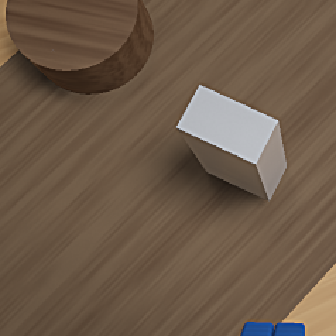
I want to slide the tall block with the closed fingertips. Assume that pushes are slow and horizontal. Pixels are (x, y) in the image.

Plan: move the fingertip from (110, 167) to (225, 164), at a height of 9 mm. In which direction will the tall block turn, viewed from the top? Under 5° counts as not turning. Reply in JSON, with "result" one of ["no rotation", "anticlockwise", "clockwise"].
{"result": "no rotation"}
